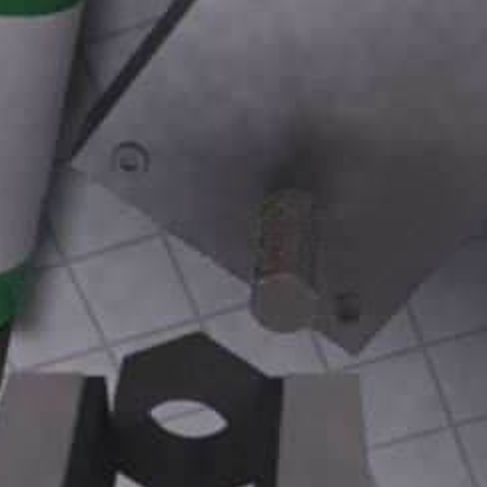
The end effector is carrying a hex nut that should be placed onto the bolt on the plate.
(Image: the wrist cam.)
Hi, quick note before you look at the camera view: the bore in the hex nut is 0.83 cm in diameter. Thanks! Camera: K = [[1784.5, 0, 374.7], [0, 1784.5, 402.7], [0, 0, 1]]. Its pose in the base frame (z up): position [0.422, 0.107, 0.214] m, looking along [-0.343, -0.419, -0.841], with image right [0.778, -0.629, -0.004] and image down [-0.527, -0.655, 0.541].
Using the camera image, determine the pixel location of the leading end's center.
[191, 398]

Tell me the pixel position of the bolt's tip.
[283, 306]

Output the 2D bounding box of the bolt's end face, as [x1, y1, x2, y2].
[249, 276, 316, 335]

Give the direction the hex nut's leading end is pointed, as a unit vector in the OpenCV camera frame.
[0.00, -0.54, 0.84]

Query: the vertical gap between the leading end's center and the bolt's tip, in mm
42.1 mm

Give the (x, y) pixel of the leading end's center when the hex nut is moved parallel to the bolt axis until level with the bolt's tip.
[226, 191]

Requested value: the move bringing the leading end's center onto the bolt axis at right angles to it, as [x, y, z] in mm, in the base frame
[-4.6, -14.9, 0.0]

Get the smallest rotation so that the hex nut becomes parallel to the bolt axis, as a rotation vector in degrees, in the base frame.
[0, 0, 0]

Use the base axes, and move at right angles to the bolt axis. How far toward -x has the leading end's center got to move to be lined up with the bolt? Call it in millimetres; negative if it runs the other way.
4.6

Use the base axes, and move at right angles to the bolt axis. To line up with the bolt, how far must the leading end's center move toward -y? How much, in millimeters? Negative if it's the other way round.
14.9

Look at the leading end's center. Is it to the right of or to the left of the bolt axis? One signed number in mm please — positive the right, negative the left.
-7.9

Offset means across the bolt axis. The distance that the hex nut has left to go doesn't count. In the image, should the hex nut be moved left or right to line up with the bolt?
Right

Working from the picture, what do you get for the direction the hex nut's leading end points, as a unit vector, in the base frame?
[0.00, 0.00, -1.00]

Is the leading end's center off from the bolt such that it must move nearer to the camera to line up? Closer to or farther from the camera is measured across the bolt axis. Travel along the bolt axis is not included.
no

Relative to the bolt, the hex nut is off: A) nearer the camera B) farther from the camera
A
